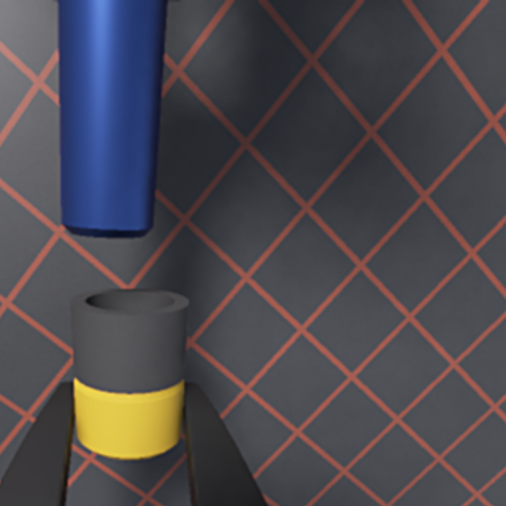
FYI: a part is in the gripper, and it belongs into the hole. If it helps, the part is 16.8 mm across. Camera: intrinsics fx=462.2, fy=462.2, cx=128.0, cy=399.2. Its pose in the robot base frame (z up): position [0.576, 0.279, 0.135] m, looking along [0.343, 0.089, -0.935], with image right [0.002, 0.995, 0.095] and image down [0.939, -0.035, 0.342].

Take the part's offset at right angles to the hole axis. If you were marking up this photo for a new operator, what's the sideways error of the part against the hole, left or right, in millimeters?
Left, 4.2 mm

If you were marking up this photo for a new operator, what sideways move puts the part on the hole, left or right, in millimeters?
Right, 4.2 mm

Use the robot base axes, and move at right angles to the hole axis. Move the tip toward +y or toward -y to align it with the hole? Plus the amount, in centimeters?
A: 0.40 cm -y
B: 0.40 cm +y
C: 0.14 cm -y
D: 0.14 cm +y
B

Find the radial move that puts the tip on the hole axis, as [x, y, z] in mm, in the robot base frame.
[0.2, 4.0, 1.9]

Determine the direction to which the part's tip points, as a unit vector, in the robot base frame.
[1.00, -0.04, -0.09]

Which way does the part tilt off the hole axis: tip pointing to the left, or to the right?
left

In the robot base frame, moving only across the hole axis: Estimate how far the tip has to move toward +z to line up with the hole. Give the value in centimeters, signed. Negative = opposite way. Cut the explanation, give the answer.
0.19
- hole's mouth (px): (129, 300)
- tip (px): (107, 234)
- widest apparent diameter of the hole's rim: 90 px
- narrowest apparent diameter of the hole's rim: 20 px
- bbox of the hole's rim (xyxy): [85, 291, 174, 311]
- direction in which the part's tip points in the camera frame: [-0.04, 0.91, 0.42]
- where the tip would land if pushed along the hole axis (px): (108, 298)
